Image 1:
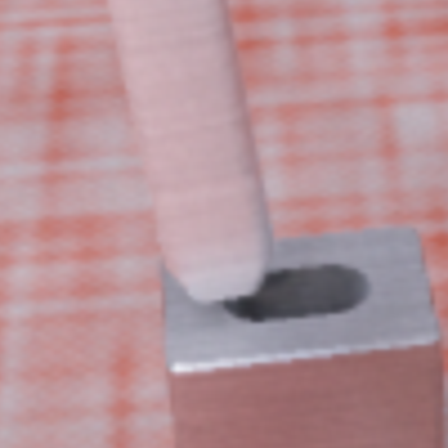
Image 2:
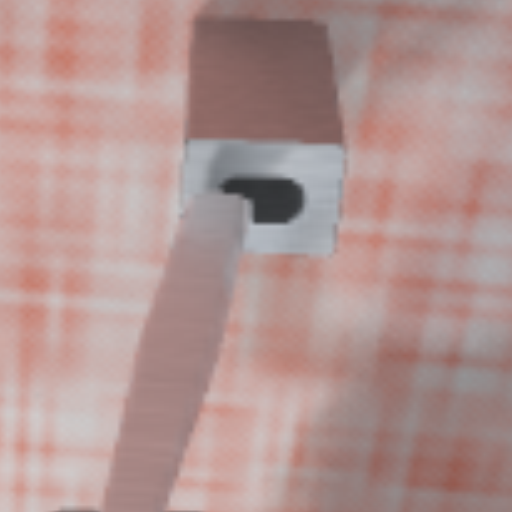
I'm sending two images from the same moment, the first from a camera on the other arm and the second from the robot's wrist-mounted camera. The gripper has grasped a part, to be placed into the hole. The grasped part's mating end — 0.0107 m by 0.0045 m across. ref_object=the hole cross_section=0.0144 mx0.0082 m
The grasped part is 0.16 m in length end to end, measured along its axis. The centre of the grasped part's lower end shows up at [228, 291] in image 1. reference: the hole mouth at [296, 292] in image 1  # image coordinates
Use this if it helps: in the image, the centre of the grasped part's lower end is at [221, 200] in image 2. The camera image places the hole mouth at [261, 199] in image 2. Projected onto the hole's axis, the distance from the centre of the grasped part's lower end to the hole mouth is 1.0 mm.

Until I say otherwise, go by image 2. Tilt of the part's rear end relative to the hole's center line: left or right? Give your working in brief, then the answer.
Leading end at [221, 200]
50 mm back along its center line: [187, 318]
If it were straight, that would be at [219, 359]
The difference has a component of 30.5 px left
At about 7.44 px/mm, that's 30.5 / 7.44 = 4.1 mm
Its rear end leans asin(4.1 / 50) = 5° that way, so its leading end points right
=> left

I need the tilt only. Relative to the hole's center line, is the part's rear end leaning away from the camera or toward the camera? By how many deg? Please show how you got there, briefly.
Leading end at [221, 200]
50 mm back along its center line: [187, 318]
If it were straight, that would be at [219, 359]
The difference has a component of 39.7 px toward the camera
At about 6.46 px/mm, that's 39.7 / 6.46 = 6.1 mm
Its rear end leans asin(6.1 / 50) = 7° that way, so its leading end points away from the camera
=> toward, 7°

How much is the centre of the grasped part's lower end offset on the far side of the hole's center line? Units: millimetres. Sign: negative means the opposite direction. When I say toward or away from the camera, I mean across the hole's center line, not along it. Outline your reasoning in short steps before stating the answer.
Image 2: leading end at [221, 200], hole at [261, 199]
Image 1: leading end at [228, 291], hole at [296, 292]
Let g be the gap along the axis, d the offset away from image 2's camera, and s the offset to the right in image 2
s ≈ -6.5 mm
In image 2 it looks -0.2 mm out along the axis: 0.42 g + 0.91 d + 0.03 s = -0.2
In image 1 it looks 0.7 mm out along the axis: 0.81 g - 0.58 d + 0.06 s = 0.7
Solving: g = 1.0 mm, d = -0.5 mm
=> -0.5
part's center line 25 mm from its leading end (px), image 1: [179, 57]
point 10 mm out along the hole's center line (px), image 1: [289, 207]
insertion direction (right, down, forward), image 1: [0.02, 0.85, 0.52]
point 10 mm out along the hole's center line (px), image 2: [262, 227]
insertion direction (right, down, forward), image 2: [0.05, -0.57, 0.82]
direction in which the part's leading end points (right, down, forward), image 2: [0.14, -0.47, 0.87]
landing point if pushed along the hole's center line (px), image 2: [221, 197]
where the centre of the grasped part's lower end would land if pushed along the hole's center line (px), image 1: [229, 299]

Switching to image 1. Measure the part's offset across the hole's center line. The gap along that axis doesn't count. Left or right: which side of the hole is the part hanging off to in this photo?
left
